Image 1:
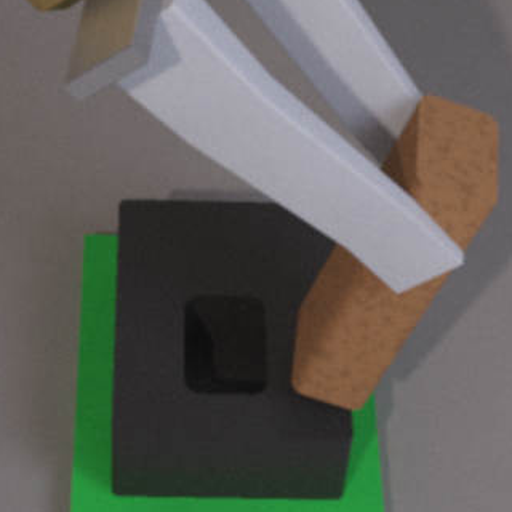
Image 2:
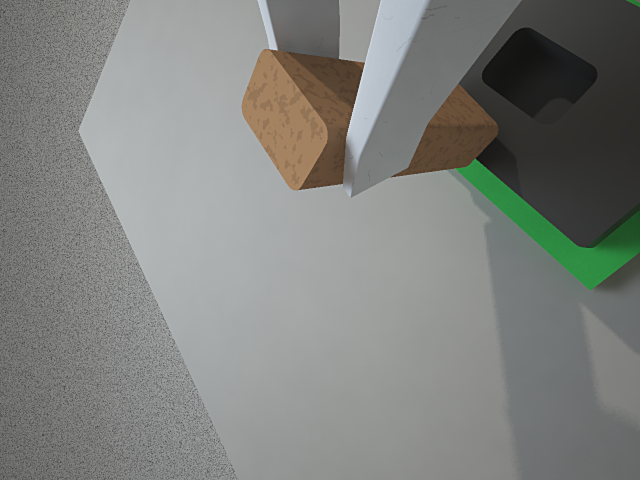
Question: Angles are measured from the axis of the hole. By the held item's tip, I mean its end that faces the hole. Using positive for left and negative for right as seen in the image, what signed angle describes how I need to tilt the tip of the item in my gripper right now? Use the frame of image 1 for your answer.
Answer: -16°
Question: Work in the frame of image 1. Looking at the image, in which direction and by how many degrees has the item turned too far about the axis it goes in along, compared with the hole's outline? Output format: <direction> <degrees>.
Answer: clockwise 7
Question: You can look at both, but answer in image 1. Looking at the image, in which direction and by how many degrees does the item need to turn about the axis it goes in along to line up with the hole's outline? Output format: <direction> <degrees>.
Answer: counterclockwise 7
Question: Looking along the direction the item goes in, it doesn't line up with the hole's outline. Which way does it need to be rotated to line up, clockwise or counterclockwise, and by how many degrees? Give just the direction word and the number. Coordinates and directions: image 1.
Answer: counterclockwise 7
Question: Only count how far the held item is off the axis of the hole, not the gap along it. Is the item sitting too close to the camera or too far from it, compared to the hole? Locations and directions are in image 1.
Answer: Too close
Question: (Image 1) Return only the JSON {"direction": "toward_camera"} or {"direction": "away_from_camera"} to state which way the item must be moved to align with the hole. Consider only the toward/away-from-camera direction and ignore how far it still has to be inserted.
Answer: {"direction": "away_from_camera"}
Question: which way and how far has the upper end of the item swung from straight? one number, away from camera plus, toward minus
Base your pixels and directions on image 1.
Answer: +3°
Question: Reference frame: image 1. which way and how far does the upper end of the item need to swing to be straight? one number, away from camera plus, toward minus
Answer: -3°
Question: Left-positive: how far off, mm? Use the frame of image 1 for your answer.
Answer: -31 mm
